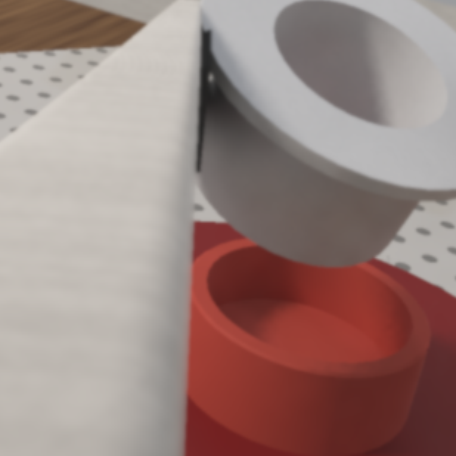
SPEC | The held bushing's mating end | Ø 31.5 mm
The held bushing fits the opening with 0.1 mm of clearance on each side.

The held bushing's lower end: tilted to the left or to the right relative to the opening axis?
Left
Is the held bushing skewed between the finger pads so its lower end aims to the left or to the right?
Left
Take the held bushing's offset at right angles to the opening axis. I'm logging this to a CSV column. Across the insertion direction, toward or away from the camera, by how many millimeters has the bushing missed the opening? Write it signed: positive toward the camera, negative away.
9.7
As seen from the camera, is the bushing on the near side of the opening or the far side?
near
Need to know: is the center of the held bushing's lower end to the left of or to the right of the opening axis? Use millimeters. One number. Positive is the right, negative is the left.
-6.5
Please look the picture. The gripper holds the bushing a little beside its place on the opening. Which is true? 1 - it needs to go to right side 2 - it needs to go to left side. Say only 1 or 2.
1
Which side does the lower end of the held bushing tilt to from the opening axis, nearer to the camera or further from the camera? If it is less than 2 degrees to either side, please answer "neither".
Further
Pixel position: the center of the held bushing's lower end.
(293, 173)
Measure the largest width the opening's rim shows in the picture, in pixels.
213 px
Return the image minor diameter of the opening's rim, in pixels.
105 px
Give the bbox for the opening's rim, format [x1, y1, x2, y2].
[207, 245, 412, 362]
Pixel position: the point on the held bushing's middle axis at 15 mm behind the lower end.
(340, 94)
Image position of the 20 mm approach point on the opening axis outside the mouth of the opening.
(340, 179)
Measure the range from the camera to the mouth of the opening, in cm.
16.1 cm
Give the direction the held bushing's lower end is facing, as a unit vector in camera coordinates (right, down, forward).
[-0.36, 0.74, 0.57]
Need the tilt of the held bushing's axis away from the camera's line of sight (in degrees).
51 degrees
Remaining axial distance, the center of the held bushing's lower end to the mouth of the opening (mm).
23.2 mm
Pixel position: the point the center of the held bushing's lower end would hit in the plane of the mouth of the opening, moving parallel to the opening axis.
(258, 319)
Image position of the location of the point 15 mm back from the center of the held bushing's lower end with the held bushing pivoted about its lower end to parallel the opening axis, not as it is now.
(318, 71)
